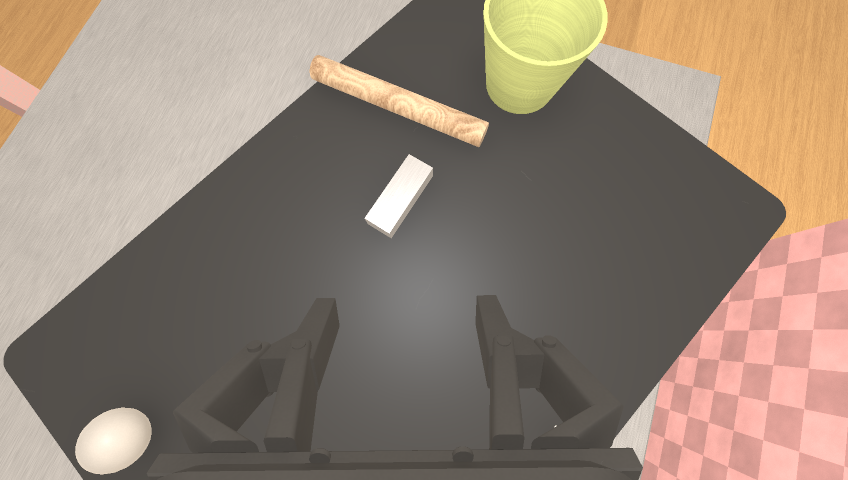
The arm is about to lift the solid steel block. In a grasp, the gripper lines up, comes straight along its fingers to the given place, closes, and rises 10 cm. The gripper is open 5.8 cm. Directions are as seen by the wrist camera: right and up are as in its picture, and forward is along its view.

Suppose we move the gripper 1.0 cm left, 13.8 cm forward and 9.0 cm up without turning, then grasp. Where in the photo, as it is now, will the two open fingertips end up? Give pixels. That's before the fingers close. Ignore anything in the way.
(364, 164) and (438, 163)

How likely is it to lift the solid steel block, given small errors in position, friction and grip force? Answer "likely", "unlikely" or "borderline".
unlikely
